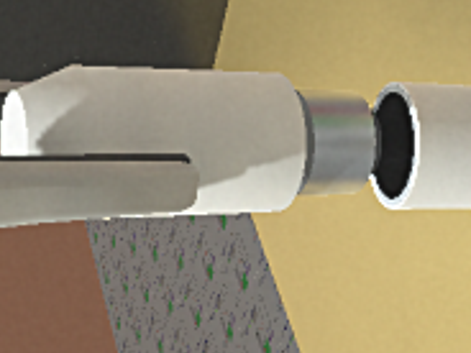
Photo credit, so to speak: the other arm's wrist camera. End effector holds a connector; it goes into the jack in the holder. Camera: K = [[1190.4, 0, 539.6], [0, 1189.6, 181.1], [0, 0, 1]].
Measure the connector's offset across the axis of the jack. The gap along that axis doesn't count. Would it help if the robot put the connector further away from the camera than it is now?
No
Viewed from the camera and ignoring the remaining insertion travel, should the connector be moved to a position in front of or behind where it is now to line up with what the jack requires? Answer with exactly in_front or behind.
in_front
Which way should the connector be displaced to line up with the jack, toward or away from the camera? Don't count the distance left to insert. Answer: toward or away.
toward
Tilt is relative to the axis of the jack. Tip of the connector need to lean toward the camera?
Yes
